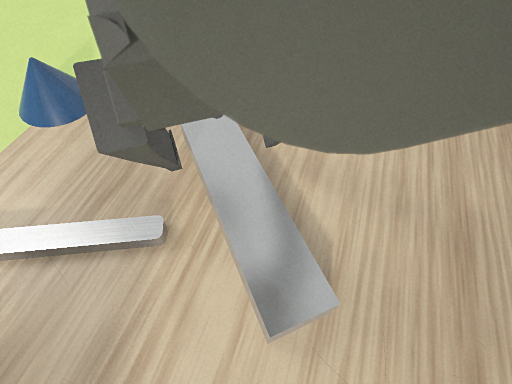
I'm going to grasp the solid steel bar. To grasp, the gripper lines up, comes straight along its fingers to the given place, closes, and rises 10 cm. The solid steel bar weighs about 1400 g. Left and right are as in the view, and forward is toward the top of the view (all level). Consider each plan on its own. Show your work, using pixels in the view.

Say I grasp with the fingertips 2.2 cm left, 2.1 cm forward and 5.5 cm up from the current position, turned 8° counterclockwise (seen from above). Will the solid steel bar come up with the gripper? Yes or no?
Open fingertips: (131, 71) and (229, 46)
Their height above the table: 8.4 cm
Way in: clear.
Between the pads: nothing. They close 9.6 cm to the side of it.
Answer: No

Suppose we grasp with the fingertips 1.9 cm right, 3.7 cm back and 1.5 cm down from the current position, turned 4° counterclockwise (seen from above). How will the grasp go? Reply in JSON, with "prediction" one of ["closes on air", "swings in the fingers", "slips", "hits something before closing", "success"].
Open fingertips: (202, 211) and (285, 182)
Their height above the table: 1.4 cm
Way in: clear.
The fingers overlap it by 1.9 cm from their tips.
Width at the pads: 4.2 cm
Once gripped, the pads press on it head-on.
Weight: about 1400 g
Center of mass: (242, 199)
The pads can hold that.
Answer: {"prediction": "success"}
